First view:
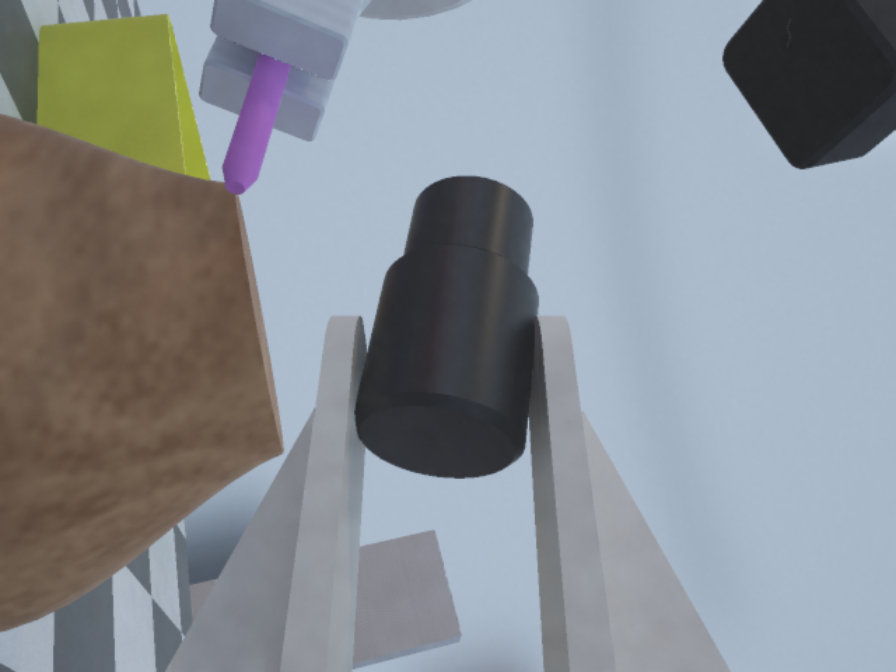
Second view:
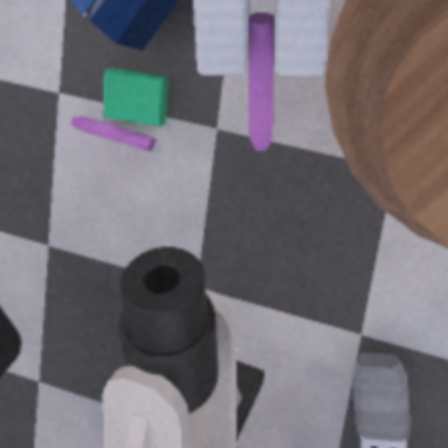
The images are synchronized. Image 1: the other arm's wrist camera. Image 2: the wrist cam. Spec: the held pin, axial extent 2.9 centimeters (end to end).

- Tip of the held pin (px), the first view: (235, 187)
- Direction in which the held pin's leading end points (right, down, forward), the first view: [-0.09, 0.84, -0.53]
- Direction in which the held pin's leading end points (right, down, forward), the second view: [-0.02, 0.85, 0.53]
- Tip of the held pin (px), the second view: (261, 147)

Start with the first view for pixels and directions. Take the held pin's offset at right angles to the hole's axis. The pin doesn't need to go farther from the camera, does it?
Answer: No, it doesn't.

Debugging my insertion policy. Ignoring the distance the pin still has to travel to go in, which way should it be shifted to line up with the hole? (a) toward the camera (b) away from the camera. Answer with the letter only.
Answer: a
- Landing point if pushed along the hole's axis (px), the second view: (260, 166)
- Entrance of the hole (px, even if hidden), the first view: (473, 216)

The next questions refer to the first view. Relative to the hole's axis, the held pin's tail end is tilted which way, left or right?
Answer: Left

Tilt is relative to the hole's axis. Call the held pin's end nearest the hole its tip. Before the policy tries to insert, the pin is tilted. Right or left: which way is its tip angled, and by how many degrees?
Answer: Right, 2.9 degrees

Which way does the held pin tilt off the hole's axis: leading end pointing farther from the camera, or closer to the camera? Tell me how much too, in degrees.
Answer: Farther, 0.4°
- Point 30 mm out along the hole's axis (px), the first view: (499, 56)
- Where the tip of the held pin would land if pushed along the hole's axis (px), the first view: (223, 218)
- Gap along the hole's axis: 5.3 mm
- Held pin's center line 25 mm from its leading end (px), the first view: (274, 61)
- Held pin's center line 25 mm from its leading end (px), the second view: (261, 36)
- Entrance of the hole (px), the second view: (162, 277)

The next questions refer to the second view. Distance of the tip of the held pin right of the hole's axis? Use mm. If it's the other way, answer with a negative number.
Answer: 19.0

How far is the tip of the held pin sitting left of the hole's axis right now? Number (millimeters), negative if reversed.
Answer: -19.0
